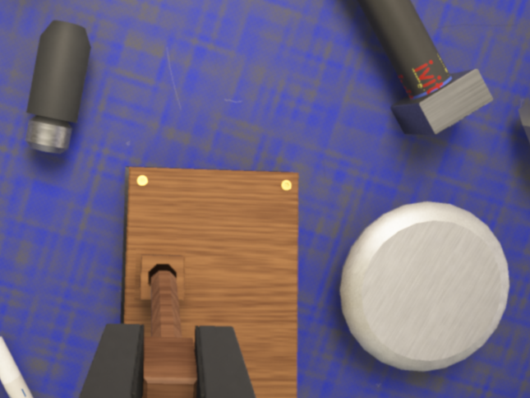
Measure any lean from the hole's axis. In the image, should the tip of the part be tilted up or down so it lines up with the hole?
down
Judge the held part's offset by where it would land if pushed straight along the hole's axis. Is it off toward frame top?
No
